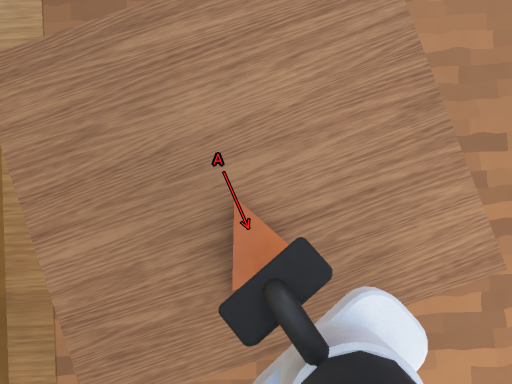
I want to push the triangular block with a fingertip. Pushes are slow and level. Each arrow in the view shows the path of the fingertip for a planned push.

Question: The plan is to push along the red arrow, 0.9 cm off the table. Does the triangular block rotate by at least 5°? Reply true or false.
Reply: false

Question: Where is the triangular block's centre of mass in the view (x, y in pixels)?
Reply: [257, 248]
